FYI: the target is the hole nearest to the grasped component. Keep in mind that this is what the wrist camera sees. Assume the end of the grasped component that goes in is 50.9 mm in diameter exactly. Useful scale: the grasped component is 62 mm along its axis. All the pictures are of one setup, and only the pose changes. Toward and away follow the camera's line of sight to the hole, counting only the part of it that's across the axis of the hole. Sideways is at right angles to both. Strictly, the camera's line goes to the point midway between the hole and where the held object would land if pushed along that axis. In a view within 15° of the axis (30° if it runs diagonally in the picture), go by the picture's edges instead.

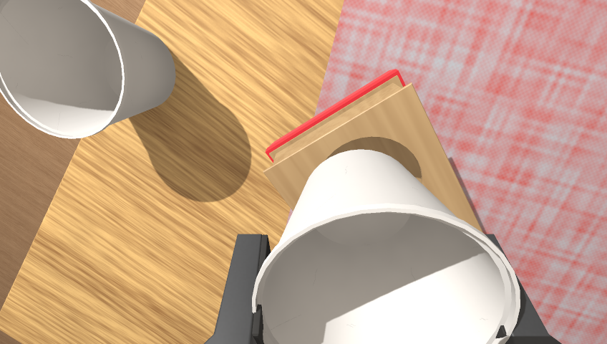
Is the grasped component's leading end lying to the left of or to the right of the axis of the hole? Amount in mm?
left, 7 mm

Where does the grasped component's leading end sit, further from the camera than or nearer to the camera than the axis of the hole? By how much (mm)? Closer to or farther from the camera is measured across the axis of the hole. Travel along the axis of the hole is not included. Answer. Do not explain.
nearer, 5 mm
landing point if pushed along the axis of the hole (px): (353, 183)

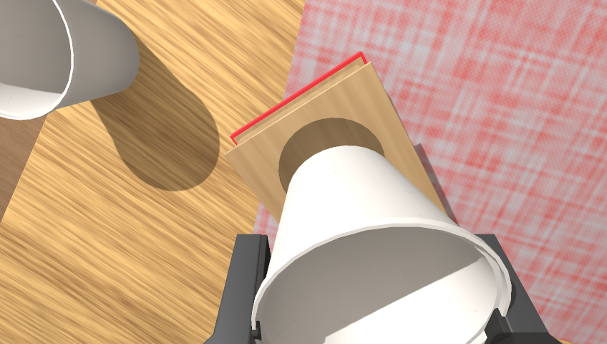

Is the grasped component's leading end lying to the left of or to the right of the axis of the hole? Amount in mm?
right, 2 mm

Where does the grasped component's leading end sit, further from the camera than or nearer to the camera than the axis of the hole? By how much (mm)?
further, 5 mm
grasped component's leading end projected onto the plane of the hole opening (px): (338, 177)

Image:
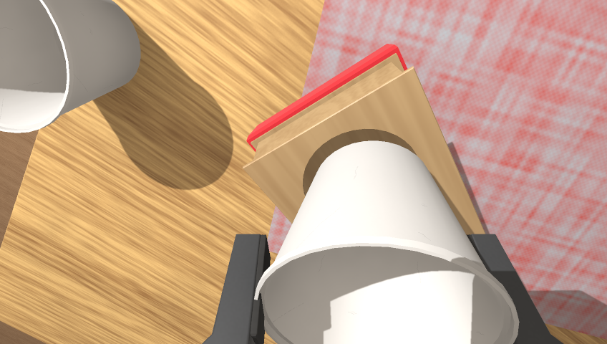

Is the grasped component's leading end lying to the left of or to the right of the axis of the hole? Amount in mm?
right, 3 mm

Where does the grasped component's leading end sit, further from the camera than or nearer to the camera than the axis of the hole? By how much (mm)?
further, 1 mm
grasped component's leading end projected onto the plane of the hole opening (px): (368, 182)

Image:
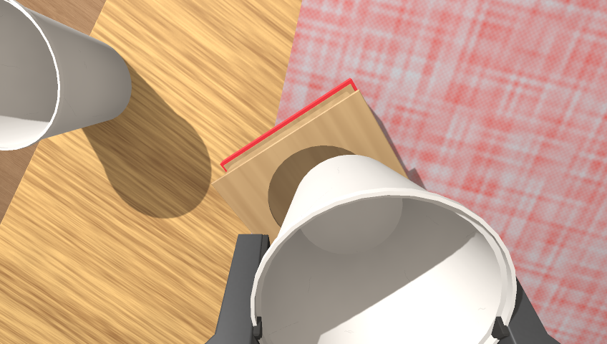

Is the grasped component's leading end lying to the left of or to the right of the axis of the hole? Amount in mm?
right, 11 mm
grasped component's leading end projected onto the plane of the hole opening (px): (345, 198)

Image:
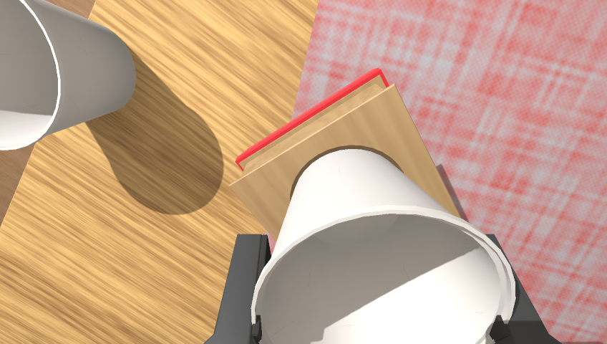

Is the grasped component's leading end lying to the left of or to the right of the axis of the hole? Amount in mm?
0 mm

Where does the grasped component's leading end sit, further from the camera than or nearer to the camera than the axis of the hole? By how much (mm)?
0 mm
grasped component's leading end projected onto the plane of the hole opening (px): (348, 201)
